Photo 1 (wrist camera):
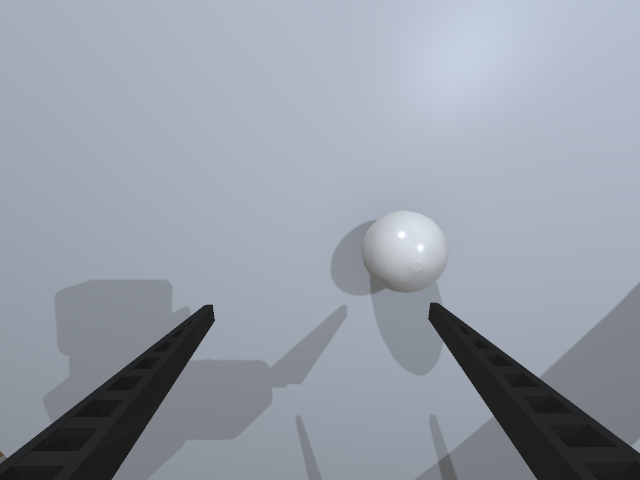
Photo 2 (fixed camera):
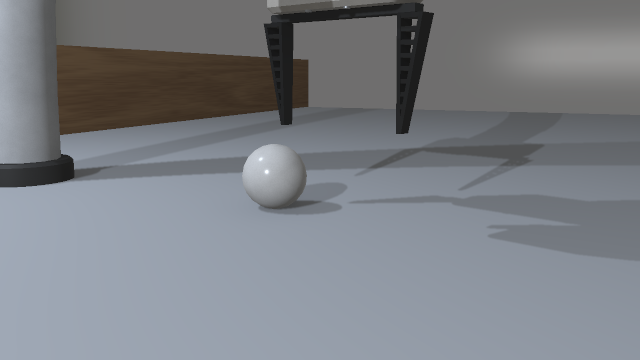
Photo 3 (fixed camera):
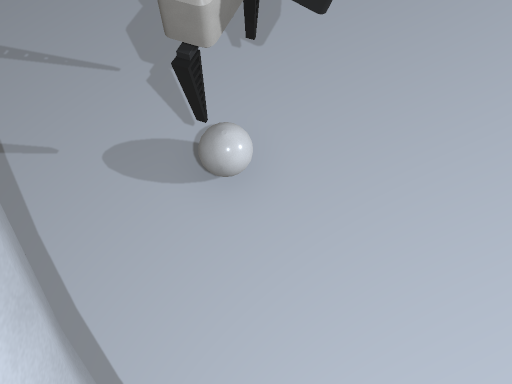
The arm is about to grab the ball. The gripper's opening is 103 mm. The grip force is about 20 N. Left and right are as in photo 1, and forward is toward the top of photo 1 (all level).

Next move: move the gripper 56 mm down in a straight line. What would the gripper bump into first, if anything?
The ball
